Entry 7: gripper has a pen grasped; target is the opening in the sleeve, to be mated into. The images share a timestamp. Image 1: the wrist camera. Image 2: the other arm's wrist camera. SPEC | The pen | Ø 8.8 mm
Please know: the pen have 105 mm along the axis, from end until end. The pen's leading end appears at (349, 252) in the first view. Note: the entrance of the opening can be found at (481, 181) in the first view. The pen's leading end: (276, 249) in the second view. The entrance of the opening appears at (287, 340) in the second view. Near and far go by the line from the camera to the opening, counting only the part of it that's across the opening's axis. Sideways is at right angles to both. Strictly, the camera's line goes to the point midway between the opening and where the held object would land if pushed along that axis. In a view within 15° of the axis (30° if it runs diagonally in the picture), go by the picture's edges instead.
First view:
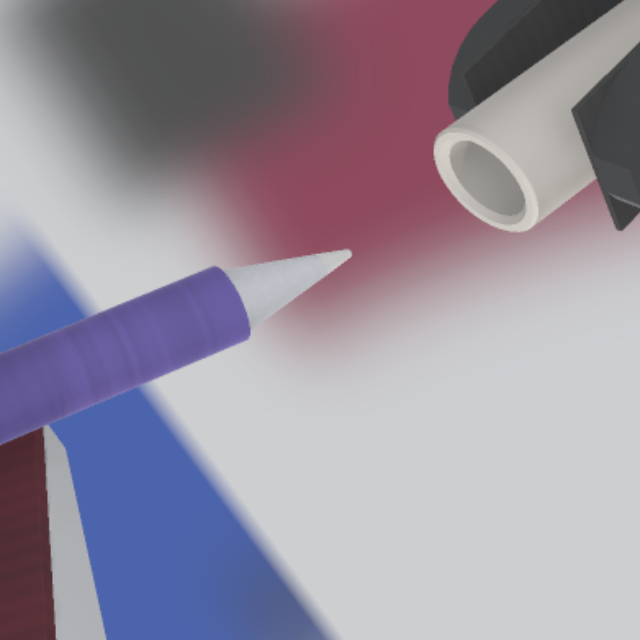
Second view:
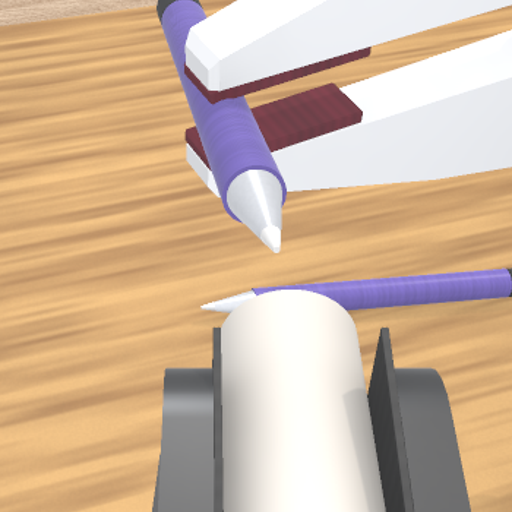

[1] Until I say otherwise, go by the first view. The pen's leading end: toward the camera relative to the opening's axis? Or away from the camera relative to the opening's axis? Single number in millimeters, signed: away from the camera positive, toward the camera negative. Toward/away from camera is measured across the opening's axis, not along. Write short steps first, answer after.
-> The first view: leading end at (349, 252), opening at (481, 181)
The second view: leading end at (276, 249), opening at (287, 340)
Let g be the gap along the axis, d the offset away from the first view's camera, and s the offset downward in the first view
s ≈ -2.3 mm
In the first view it looks 15.9 mm out along the axis: 0.86 g + 0.51 d = 15.9
In the second view it looks -0.3 mm across the axis (right is positive): -0.6 d + 0.8 s = -0.3
Solving: g = 20.0 mm, d = -2.6 mm
So: -2.6

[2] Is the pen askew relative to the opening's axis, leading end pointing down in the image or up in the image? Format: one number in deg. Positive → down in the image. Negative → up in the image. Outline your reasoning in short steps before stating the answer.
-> Leading end at (349, 252)
30 mm back along its center line: (113, 351)
If it were straight, that would be at (142, 404)
The difference has a component of 60.1 px up in the image
At about 9.55 px/mm, that's 60.1 / 9.55 = 6.3 mm
Its back end leans asin(6.3 / 30) = 12° that way, so its leading end points down in the image
So: +12

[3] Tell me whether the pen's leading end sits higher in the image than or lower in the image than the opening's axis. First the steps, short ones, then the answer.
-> Leading end at (349, 252), opening at (481, 181)
Gap along the axis ≈ 20.1 mm
Pushed straight in, it lands at (476, 159)
Its miss has a component of 20.7 px up in the image
Scale that way ≈ 8.91 px/mm
Offset = 20.7 / 8.91 = 2.3 mm
So: Higher
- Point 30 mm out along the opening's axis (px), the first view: (291, 322)
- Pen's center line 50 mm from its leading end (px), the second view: (217, 103)
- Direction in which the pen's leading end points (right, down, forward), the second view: [0.13, 0.50, -0.86]
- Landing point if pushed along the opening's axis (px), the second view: (286, 363)

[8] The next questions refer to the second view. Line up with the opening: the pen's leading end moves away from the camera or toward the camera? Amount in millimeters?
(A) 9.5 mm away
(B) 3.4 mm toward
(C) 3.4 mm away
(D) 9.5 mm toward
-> B

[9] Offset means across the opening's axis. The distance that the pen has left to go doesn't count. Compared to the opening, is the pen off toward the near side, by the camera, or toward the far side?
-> Toward the far side, 3.4 mm.
